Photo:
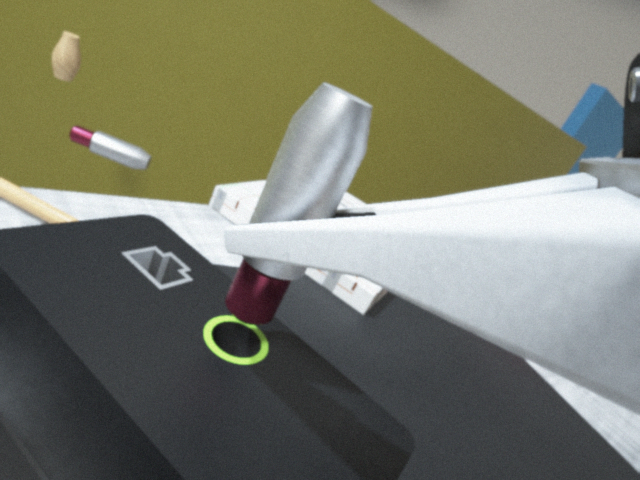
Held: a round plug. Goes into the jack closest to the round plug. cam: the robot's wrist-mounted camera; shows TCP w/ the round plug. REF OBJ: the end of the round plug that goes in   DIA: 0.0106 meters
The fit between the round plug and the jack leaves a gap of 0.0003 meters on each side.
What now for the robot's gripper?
It's lined up and straight, so slide it straight in.
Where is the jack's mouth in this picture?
(236, 338)
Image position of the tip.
(247, 312)
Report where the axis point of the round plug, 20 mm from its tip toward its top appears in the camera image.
(284, 232)
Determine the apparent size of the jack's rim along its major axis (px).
53
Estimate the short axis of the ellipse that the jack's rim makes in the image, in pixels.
34
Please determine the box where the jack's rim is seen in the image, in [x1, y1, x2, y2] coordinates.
[210, 320, 261, 358]
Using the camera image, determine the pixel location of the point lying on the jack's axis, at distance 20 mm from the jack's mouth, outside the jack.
(271, 263)
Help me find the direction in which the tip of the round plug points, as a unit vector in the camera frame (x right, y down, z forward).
[-0.42, 0.83, 0.38]
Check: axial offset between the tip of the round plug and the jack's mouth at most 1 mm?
no
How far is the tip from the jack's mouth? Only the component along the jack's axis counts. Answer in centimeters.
0.72 cm
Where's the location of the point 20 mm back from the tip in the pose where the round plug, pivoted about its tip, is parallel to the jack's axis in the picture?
(284, 232)
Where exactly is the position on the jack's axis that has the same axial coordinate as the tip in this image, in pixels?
(248, 313)
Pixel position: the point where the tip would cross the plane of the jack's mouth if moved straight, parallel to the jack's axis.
(235, 338)
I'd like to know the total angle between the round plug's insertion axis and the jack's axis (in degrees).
0.1
